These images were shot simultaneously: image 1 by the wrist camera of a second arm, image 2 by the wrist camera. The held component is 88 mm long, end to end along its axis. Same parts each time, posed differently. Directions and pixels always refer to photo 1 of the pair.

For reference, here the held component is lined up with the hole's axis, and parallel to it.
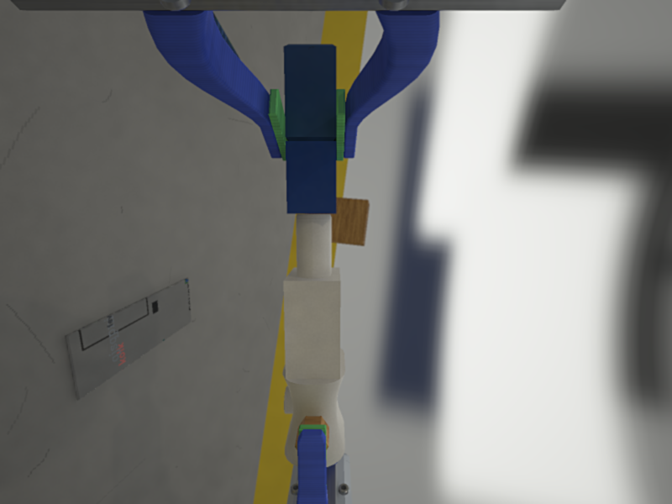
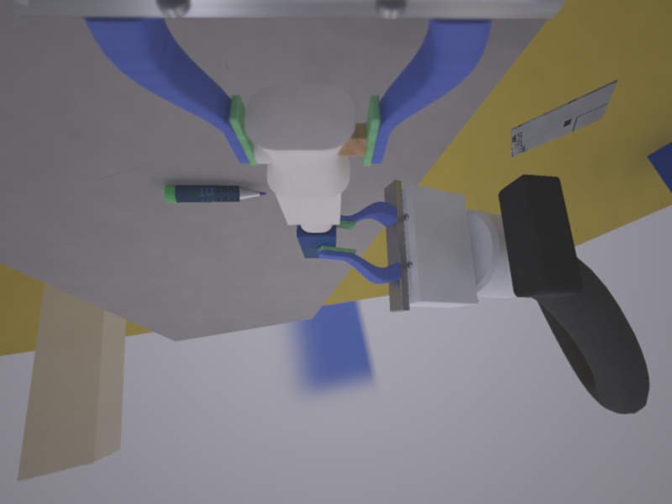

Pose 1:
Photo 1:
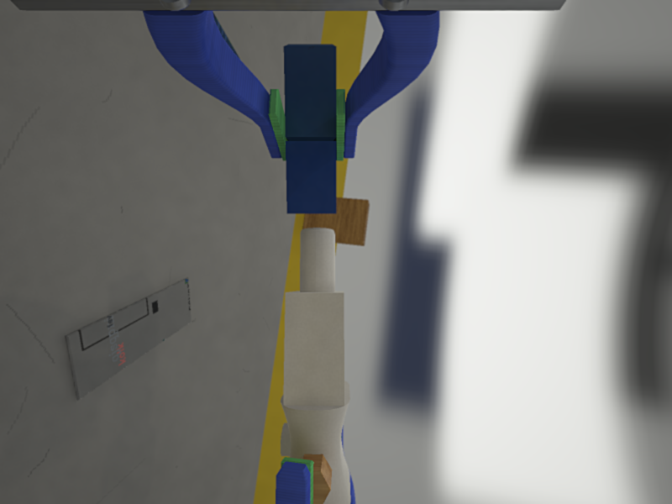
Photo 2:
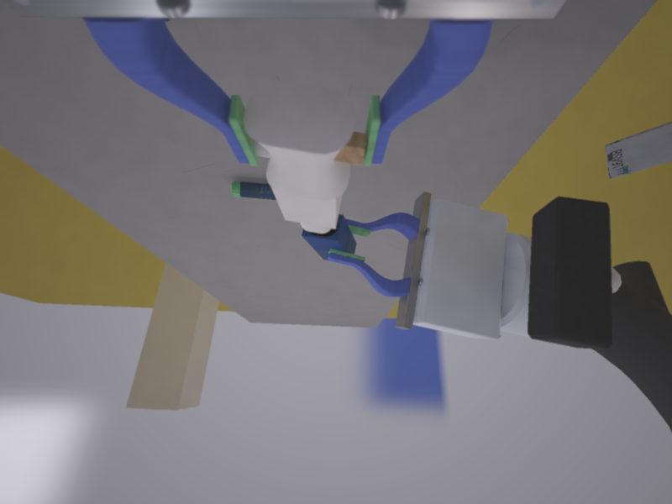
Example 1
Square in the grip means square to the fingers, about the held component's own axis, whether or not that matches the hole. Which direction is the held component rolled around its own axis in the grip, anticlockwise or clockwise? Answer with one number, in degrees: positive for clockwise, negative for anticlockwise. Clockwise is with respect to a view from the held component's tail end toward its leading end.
11

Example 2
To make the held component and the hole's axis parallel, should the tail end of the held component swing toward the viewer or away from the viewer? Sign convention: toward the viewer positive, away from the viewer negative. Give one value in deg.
-13

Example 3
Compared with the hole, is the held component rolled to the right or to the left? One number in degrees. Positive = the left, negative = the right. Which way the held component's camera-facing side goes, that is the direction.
1

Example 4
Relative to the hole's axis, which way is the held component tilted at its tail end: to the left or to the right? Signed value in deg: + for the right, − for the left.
-1

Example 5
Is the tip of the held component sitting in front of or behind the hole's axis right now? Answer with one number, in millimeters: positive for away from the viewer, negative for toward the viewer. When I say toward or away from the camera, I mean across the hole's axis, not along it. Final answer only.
1.1

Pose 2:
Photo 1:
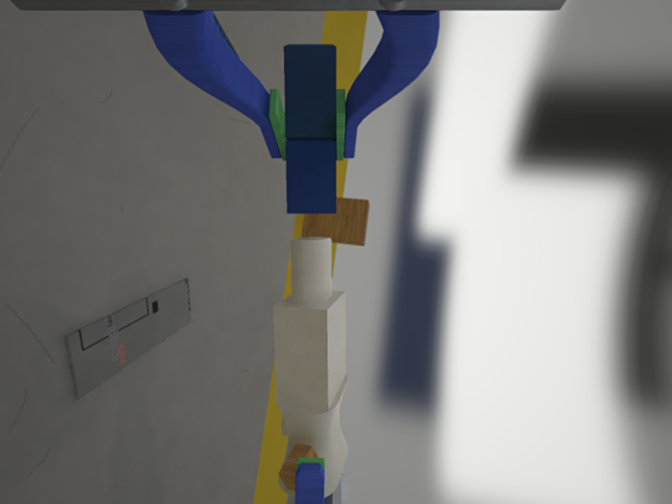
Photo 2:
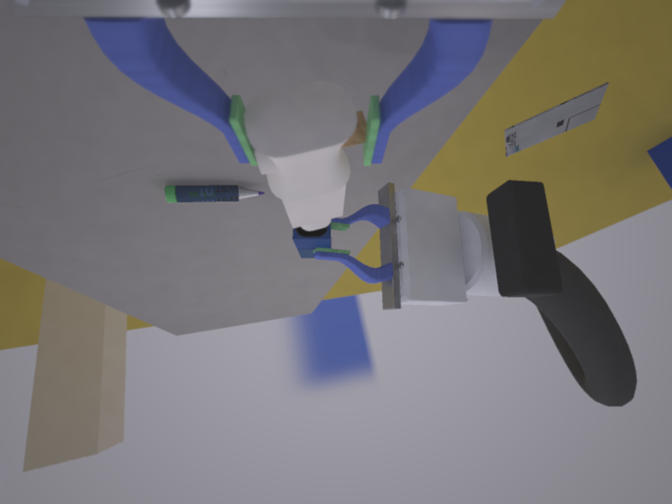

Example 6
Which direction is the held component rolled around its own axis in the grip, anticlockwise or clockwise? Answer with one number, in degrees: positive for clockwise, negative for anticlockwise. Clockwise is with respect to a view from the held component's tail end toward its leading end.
-15

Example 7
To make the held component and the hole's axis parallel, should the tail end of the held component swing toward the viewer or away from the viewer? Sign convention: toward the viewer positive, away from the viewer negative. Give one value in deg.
-1

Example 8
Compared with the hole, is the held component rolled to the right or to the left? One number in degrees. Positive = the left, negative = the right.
15

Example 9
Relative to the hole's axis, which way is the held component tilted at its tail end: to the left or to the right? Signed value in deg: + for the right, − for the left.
0

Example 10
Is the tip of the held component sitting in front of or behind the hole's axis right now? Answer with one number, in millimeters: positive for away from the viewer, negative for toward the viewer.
-2.6

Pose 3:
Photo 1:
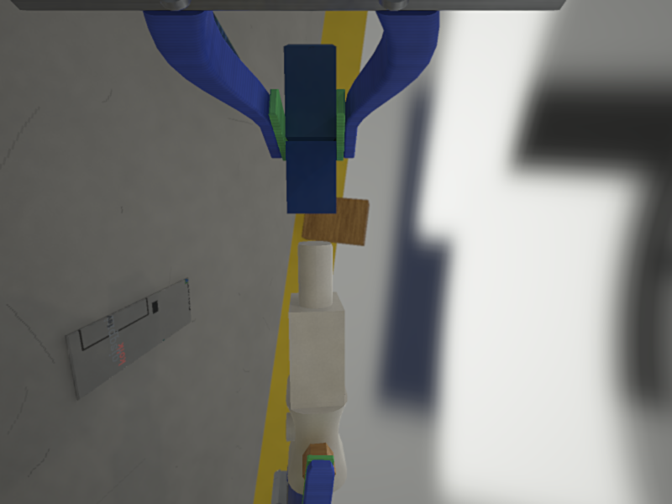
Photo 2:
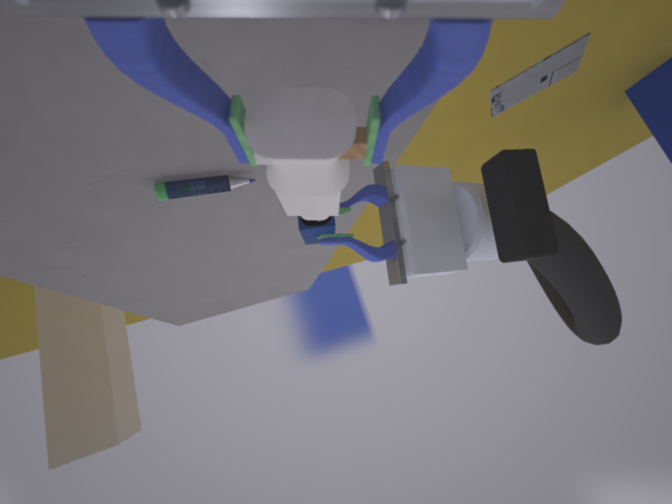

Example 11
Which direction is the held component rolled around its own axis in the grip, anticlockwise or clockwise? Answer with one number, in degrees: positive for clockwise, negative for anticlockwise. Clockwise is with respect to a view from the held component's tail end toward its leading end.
0

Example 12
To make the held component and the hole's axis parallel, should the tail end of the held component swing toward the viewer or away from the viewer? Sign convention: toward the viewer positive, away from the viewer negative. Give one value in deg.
0

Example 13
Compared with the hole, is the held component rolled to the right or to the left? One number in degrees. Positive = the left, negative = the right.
-7

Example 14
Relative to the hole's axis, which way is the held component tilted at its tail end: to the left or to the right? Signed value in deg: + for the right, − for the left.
0

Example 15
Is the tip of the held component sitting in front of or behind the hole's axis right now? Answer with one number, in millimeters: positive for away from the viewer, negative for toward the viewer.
-0.1
